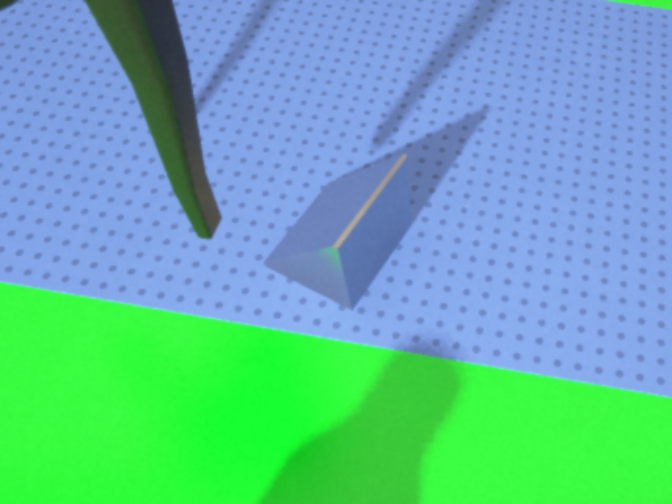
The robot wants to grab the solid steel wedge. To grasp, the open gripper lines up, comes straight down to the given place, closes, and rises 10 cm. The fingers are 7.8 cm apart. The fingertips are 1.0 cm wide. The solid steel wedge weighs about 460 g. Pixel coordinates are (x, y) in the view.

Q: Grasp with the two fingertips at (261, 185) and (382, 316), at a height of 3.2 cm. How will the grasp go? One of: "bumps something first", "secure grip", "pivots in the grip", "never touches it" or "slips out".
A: pivots in the grip
